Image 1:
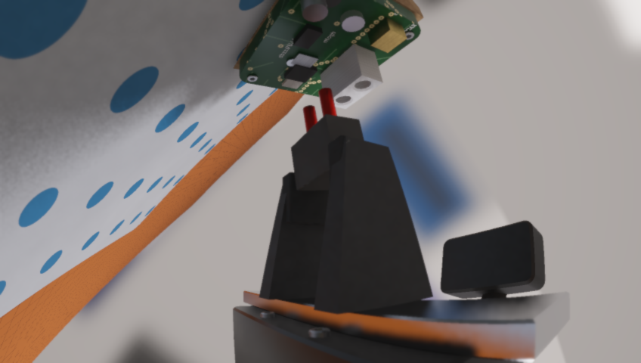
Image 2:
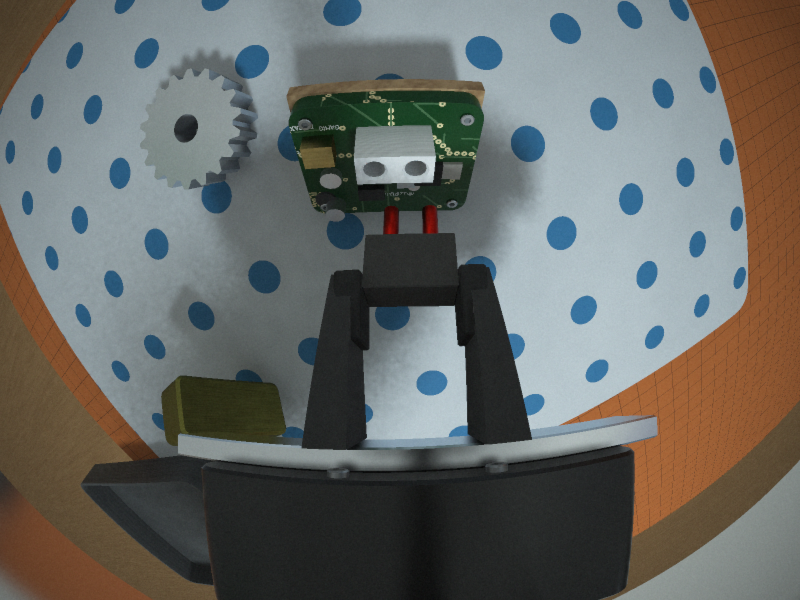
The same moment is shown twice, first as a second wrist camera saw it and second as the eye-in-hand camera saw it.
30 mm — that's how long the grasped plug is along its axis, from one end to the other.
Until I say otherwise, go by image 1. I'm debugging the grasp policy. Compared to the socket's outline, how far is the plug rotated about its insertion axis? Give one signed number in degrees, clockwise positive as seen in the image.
-3°
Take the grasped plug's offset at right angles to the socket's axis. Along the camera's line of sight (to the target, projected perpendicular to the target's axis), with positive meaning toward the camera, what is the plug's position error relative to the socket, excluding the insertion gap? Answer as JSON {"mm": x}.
{"mm": 6.0}
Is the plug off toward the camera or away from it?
toward
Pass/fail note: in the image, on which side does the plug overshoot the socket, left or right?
Left
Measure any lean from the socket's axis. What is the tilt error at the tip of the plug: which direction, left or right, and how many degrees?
Left, 2°
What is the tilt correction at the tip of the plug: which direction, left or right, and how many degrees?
Right, 2°
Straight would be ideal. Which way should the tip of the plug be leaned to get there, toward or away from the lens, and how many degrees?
Toward the lens, 2°
